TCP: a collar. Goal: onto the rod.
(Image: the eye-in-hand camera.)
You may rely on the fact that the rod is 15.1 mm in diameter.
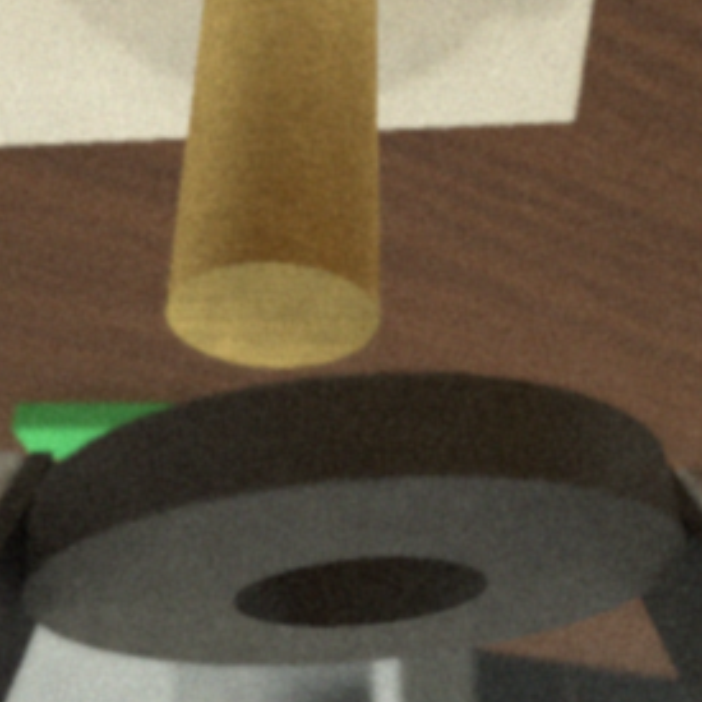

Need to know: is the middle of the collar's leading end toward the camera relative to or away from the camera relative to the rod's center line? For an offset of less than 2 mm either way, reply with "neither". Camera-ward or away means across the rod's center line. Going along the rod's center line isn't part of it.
away
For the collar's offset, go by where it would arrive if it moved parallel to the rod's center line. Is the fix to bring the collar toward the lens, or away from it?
Toward the lens, 5.7 mm.
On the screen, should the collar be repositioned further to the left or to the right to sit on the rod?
It should be repositioned further to the left.
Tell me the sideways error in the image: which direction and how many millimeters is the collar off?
Right, 6.2 mm
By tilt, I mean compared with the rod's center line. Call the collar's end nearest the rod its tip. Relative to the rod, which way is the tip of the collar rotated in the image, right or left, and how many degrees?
Left, 4 degrees
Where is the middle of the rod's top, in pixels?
(273, 319)
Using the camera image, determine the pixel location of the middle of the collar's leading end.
(355, 508)
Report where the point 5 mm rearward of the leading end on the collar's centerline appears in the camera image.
(360, 579)
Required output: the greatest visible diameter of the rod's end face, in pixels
212 px
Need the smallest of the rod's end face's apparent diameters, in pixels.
104 px
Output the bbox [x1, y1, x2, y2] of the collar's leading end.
[32, 369, 665, 593]
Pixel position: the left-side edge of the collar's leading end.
(39, 526)
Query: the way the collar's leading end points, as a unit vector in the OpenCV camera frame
[-0.08, -0.85, 0.52]
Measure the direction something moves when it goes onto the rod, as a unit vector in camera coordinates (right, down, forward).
[-0.01, -0.85, 0.53]
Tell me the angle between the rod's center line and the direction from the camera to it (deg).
61 degrees
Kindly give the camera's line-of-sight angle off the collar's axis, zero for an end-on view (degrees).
71 degrees
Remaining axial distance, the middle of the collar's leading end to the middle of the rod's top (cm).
1.19 cm
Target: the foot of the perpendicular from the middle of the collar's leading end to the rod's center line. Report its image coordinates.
(264, 477)
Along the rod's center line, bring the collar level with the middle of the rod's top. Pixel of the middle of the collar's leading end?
(356, 358)
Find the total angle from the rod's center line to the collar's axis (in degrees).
4 degrees
